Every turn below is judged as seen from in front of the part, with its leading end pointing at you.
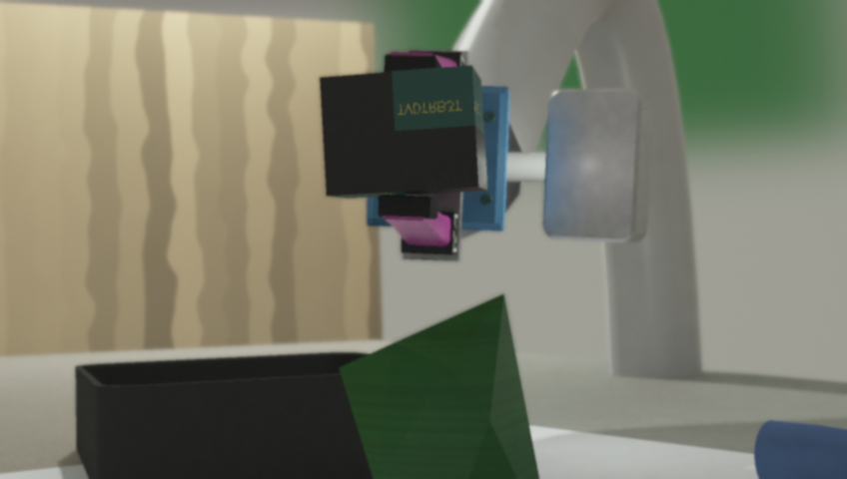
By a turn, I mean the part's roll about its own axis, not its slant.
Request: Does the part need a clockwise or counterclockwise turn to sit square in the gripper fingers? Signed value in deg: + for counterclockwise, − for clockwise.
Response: -6
